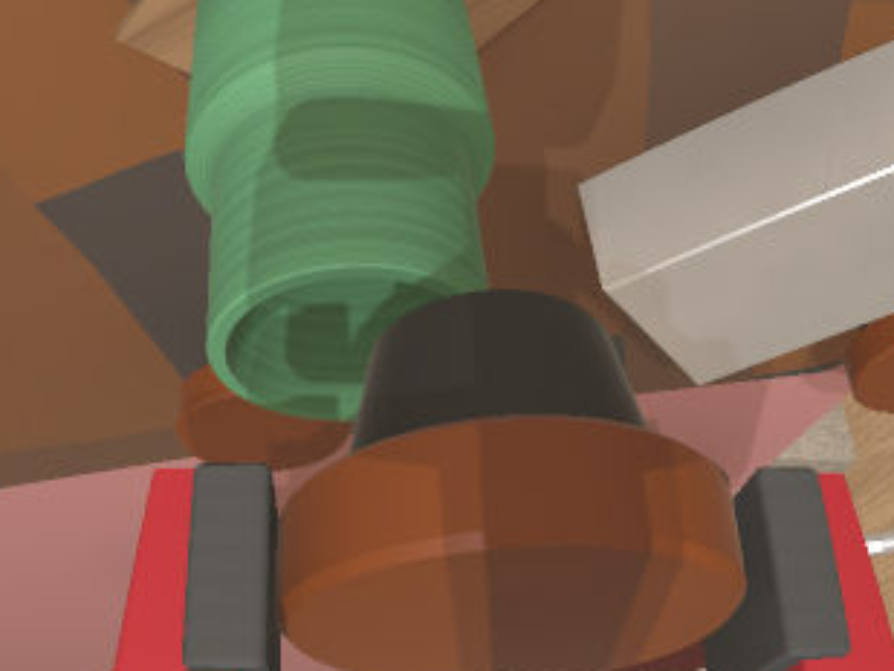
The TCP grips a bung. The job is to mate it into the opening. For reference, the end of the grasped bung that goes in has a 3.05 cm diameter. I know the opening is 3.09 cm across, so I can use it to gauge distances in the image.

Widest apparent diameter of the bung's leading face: 242 px
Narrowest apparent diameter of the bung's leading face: 132 px
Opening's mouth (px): [351, 353]
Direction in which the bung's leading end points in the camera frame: [0.00, -0.92, 0.40]
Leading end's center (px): [491, 363]
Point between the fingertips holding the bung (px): [507, 508]
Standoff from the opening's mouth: 11.6 mm

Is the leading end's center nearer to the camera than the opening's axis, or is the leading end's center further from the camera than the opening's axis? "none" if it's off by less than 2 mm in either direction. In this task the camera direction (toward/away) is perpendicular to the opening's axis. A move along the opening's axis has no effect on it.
Nearer

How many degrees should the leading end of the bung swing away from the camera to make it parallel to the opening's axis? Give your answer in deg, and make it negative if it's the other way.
-2

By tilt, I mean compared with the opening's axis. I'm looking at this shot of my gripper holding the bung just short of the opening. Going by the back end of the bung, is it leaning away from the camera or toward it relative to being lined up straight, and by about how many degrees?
Toward the camera, 2°

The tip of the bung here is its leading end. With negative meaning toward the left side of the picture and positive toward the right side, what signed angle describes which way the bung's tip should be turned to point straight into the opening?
-2°

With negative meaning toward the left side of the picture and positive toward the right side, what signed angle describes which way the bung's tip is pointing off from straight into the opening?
+2°
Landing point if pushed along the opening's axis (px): [478, 273]
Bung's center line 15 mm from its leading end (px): [502, 495]
